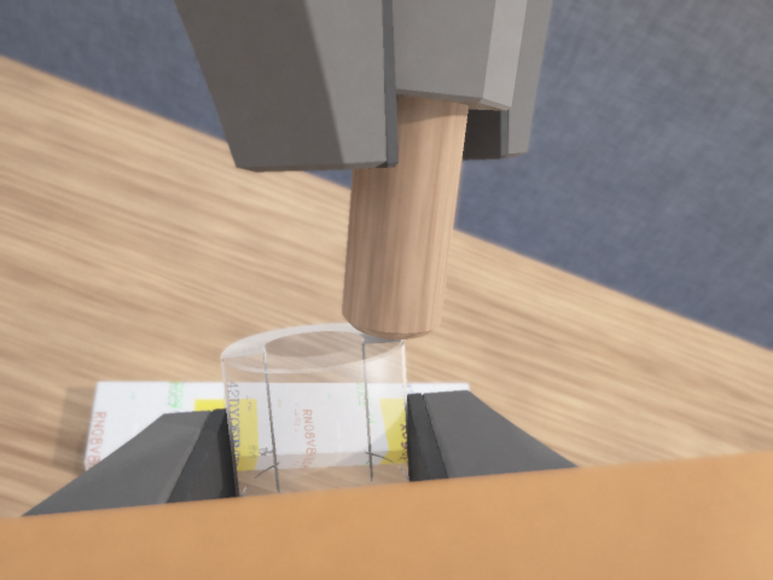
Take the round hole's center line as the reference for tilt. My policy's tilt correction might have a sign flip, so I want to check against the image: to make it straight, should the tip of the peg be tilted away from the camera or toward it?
The tip should be tilted toward the camera.

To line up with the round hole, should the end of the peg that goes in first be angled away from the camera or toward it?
toward

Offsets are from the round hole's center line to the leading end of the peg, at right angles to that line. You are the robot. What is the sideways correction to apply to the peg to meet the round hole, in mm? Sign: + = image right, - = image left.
-11.1 mm

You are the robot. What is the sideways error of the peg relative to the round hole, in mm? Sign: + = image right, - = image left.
+11.1 mm

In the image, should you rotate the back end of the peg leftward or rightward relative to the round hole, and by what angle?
Leftward, 8°
